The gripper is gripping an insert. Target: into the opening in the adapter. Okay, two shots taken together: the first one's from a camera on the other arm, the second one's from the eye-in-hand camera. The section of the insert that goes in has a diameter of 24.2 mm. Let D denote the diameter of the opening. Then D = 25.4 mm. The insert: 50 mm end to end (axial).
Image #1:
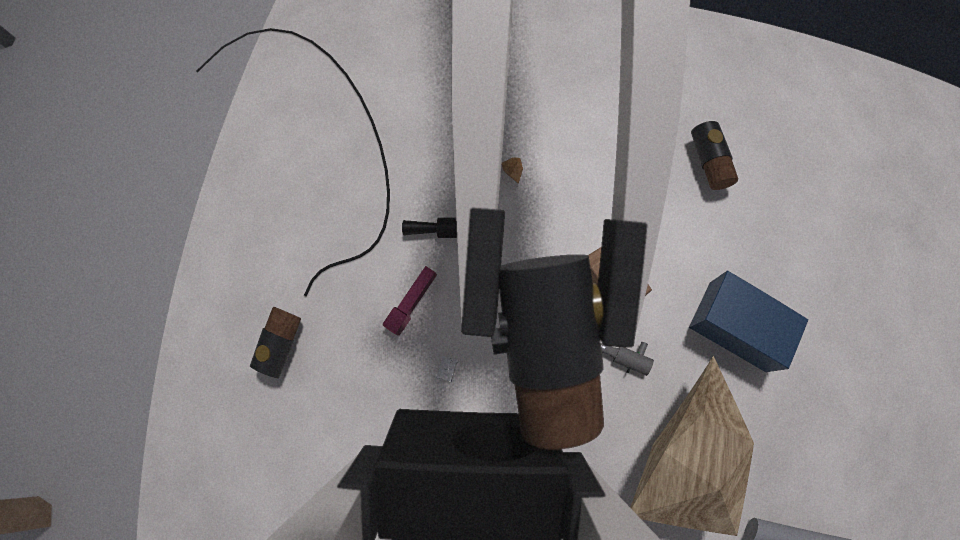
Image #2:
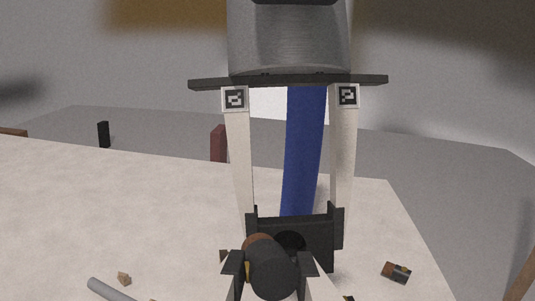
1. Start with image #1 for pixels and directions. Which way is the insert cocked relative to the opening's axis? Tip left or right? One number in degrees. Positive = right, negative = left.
+10
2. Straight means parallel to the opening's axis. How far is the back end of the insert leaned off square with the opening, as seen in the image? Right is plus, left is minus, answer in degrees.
-10°
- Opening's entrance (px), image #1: (495, 440)
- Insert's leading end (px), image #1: (562, 431)
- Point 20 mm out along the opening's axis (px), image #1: (498, 377)
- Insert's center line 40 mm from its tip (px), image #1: (547, 296)
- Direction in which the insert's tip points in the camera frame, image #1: [0.14, 0.98, 0.11]
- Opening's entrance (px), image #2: (287, 247)
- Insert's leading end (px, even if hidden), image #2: (258, 249)
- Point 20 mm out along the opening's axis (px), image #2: (290, 257)
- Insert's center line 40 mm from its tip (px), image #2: (271, 273)
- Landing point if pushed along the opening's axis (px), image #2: (258, 247)
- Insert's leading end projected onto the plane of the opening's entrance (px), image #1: (561, 443)
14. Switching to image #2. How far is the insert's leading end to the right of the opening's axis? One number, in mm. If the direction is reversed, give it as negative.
-19
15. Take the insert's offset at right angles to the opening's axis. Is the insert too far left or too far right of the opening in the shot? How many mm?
Left, 19 mm
